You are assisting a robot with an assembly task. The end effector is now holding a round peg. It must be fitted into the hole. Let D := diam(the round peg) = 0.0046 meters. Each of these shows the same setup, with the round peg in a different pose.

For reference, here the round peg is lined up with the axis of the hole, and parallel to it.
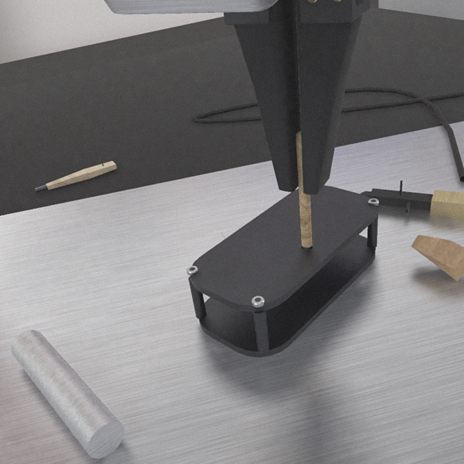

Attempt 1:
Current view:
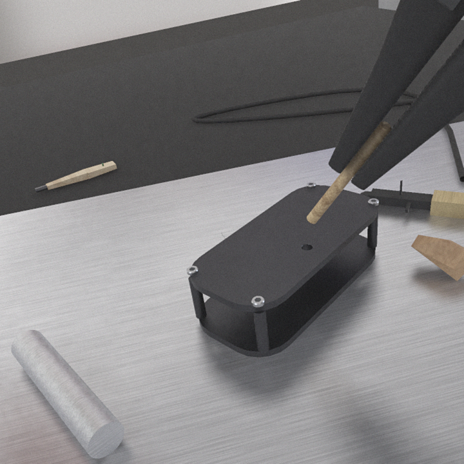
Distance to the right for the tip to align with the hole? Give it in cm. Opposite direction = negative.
-0.21

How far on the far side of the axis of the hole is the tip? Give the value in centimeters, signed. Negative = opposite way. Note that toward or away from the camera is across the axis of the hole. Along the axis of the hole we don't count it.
-0.38

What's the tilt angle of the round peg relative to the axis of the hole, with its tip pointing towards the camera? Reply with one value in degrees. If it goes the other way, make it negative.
-13

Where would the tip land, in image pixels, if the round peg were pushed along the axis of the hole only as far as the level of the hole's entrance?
[312, 251]

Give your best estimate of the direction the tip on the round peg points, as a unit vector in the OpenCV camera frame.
[-0.40, 0.62, 0.68]

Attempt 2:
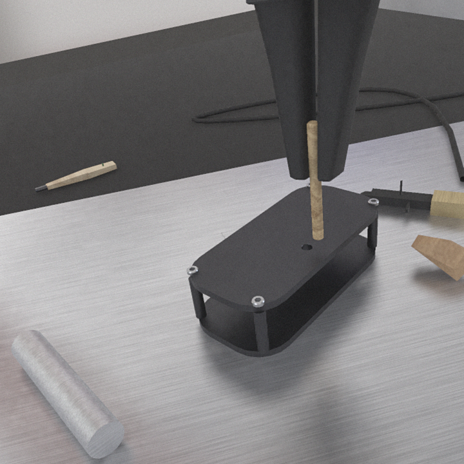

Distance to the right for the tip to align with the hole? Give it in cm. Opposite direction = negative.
-0.50

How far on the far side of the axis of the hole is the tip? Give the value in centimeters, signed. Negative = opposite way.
-0.18

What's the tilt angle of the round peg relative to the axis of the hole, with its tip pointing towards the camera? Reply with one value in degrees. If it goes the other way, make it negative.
-1

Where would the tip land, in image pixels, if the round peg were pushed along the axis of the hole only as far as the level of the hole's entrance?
[318, 248]

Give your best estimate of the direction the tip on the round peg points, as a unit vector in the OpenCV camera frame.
[0.13, 0.83, 0.54]

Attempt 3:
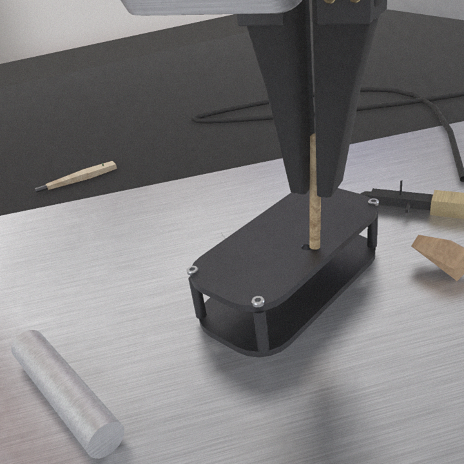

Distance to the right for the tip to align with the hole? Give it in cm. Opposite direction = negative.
-0.33

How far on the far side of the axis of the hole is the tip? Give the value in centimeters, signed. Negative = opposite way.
-0.10

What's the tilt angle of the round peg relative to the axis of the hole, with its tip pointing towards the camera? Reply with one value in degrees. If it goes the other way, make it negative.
-1

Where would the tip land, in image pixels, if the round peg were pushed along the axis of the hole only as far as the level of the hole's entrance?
[314, 248]

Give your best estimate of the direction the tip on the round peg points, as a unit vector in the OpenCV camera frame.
[0.08, 0.83, 0.55]

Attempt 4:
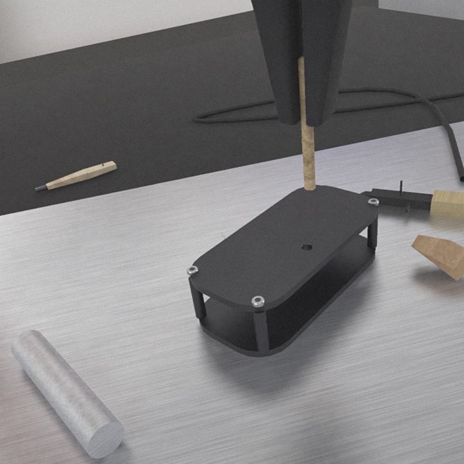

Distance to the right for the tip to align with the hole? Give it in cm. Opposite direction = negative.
-0.23

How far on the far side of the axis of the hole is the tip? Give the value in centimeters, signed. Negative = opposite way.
-0.09

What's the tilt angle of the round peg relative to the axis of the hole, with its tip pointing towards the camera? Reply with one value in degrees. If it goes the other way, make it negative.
0

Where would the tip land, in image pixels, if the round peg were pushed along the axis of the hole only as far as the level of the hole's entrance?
[312, 248]

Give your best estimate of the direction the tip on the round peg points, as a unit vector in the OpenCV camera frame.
[0.12, 0.84, 0.53]

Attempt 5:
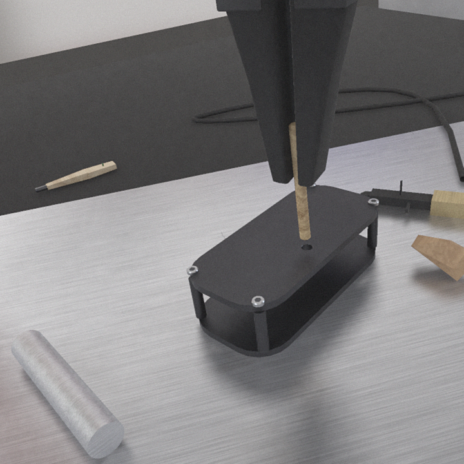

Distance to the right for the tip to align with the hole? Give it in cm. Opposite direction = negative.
0.06

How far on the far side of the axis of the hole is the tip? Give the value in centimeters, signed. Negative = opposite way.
-0.13

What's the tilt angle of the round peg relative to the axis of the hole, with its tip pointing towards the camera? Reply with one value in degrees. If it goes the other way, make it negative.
-2

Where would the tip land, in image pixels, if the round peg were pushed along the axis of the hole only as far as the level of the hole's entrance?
[305, 248]

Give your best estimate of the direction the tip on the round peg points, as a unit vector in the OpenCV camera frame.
[0.16, 0.82, 0.55]
